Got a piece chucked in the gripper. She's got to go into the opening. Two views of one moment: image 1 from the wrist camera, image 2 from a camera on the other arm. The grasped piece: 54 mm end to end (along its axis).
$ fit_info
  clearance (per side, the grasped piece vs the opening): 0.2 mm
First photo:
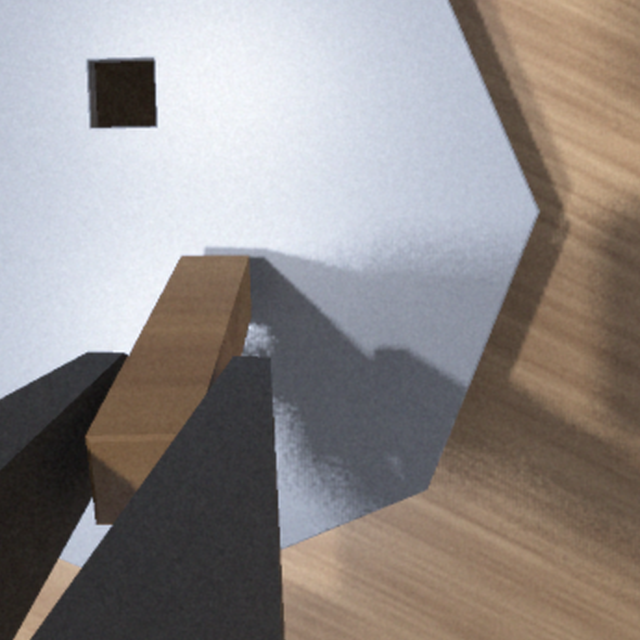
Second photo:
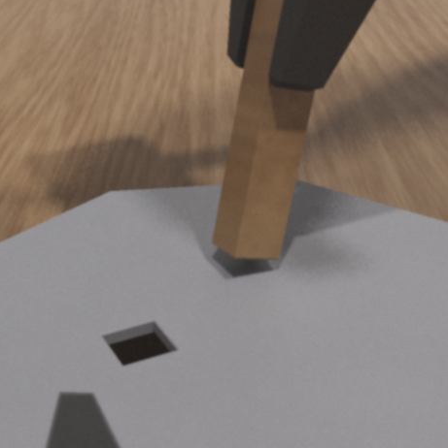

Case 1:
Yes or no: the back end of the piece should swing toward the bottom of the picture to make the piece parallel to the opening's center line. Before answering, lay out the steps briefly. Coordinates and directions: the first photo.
Leading end at [217, 285]
50 mm back along its center line: [150, 461]
If it were straight, that would be at [74, 338]
The difference has a component of 127.0 px toward the bottom of the picture
At about 9.71 px/mm, that's 127.0 / 9.71 = 13.1 mm
Its back end leans asin(13.1 / 50) = 15° that way, so its leading end points toward the top of the picture
=> no
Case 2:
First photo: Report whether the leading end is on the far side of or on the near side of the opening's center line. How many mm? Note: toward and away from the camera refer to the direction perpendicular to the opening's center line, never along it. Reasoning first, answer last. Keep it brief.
The first photo: leading end at [217, 285], opening at [122, 93]
The second photo: leading end at [244, 252], opening at [139, 341]
Let g be the gap along the axis, d the offset away from the first photo's camera, and s the offset downward in the first photo
s ≈ 30.2 mm
In the first photo it looks -20.3 mm out along the axis: 0.38 g + 0.89 d - 0.24 s = -20.3
In the second photo it looks 17.3 mm out along the axis: 0.82 g - 0.54 d + 0.19 s = 17.3
Solving: g = 3.5 mm, d = -16.1 mm
=> near side, 16.1 mm
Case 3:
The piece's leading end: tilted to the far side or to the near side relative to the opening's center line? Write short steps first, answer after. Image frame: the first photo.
Leading end at [217, 285]
50 mm back along its center line: [150, 461]
If it were straight, that would be at [74, 338]
The difference has a component of 65.7 px to the near side
At about 9.66 px/mm, that's 65.7 / 9.66 = 6.8 mm
Its back end leans asin(6.8 / 50) = 8° that way, so its leading end points to the far side
=> far side
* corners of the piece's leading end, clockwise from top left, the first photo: [184, 256], [246, 256], [248, 312], [188, 312]
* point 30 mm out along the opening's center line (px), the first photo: [27, 66]
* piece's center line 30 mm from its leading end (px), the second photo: [273, 106]
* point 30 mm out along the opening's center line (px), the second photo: [129, 193]
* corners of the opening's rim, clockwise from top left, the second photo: [101, 334], [153, 320], [178, 349], [123, 365]
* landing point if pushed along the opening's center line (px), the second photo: [244, 266]
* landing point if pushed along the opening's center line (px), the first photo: [223, 282]
